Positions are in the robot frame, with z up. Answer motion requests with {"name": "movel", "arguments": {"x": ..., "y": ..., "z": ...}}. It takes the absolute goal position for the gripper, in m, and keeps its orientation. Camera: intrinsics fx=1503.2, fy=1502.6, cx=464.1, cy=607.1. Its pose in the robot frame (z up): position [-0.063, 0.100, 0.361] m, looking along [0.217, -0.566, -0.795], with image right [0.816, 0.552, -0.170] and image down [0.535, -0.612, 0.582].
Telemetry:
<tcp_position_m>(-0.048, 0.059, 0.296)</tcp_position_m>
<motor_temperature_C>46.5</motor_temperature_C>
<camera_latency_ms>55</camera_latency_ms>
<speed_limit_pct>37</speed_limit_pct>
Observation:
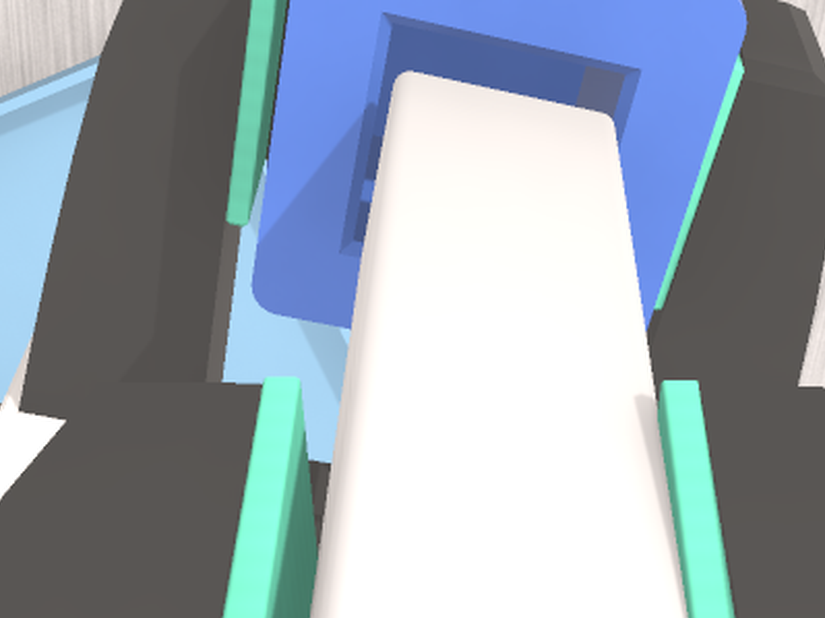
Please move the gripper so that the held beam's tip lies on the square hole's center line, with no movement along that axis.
{"name": "movel", "arguments": {"x": -0.049, "y": 0.060, "z": 0.296}}
